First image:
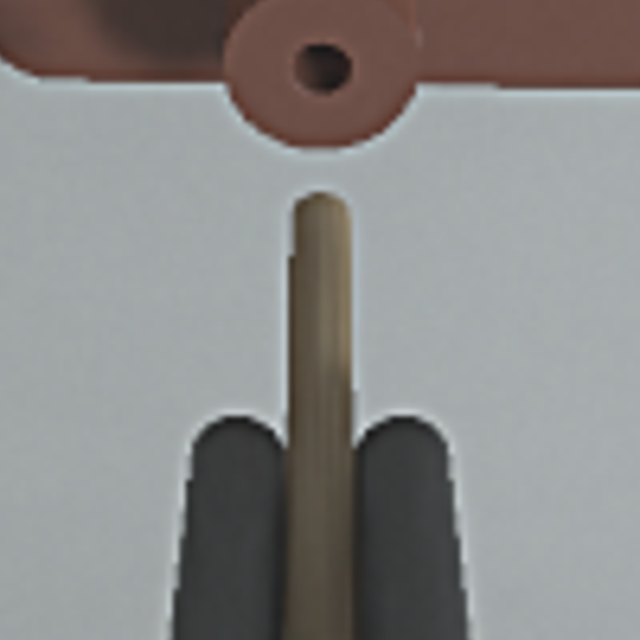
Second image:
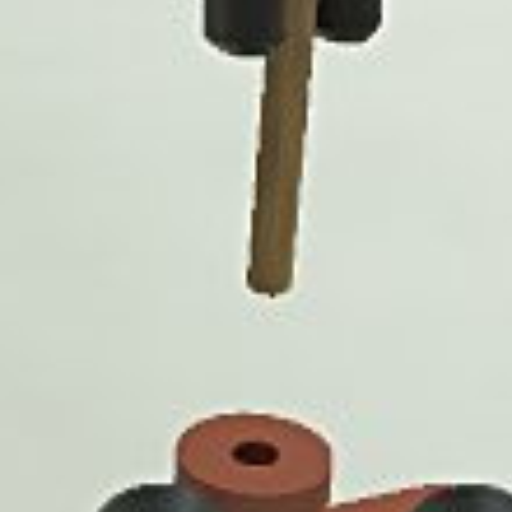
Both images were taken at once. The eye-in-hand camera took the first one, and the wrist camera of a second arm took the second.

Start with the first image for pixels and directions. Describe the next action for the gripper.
It's lined up and straight, so guide it straight in.
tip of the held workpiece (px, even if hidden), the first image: (320, 212)
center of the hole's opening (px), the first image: (321, 70)
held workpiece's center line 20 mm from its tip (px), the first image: (320, 369)
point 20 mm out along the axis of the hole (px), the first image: (321, 200)
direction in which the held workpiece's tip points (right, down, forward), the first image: [0.00, -0.71, 0.71]
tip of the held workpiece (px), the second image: (269, 288)
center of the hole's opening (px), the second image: (254, 453)
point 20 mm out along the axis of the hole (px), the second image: (268, 302)
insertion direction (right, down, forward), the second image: [-0.09, 0.84, 0.53]
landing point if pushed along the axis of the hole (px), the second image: (253, 452)
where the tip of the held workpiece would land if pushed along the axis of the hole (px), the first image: (320, 69)
